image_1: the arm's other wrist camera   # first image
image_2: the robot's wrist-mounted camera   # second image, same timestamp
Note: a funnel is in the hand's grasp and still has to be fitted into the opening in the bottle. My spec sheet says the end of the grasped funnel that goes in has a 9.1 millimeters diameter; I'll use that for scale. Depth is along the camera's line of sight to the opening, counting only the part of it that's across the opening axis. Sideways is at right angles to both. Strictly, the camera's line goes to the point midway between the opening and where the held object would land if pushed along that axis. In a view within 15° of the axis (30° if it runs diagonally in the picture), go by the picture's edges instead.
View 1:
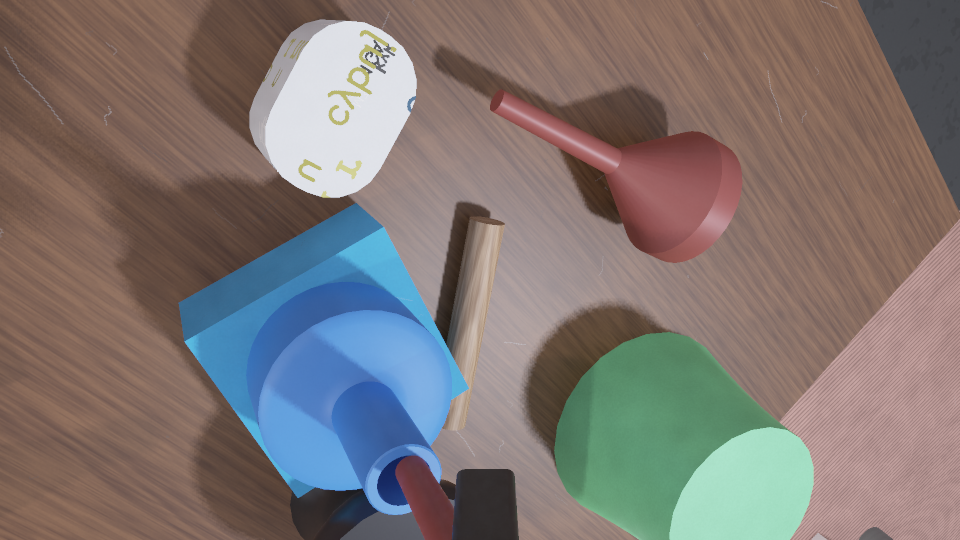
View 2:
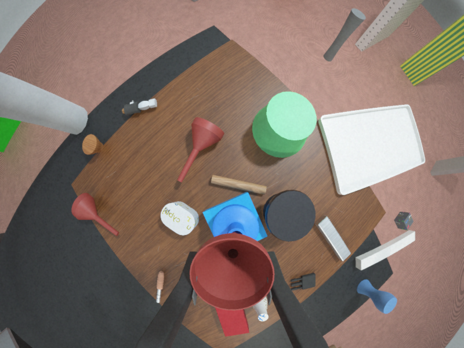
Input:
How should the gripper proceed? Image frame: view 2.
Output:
Tilt the funnel's back end 2° up in the image, pivoting on its tip. Shift the funnel 2.6 mm right and 1.5 mm down in the image. Then slide it straight in.
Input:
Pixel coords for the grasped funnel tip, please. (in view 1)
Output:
(411, 470)
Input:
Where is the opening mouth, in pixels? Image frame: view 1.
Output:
(404, 480)
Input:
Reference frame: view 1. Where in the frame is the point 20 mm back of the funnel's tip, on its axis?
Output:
(437, 519)
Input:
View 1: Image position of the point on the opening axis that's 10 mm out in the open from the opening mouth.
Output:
(418, 505)
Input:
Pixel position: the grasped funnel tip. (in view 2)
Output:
(233, 235)
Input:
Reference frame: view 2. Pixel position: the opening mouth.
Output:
(236, 237)
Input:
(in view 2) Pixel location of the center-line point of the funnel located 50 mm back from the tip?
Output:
(232, 254)
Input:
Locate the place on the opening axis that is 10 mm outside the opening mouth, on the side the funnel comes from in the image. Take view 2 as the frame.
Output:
(236, 240)
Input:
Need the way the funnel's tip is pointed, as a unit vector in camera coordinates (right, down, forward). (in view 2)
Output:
[0.02, 0.04, 1.00]
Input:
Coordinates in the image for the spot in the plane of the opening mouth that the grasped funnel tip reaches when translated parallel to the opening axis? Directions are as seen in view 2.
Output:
(233, 235)
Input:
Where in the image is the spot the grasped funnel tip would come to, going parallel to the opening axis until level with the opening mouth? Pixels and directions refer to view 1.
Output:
(410, 469)
